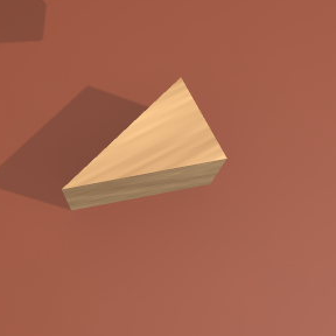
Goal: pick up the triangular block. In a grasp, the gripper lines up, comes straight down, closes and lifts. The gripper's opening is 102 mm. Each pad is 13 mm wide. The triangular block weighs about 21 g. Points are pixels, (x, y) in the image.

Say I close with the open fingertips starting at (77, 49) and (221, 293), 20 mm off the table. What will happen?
It's held firmly, and lifts cleanly.
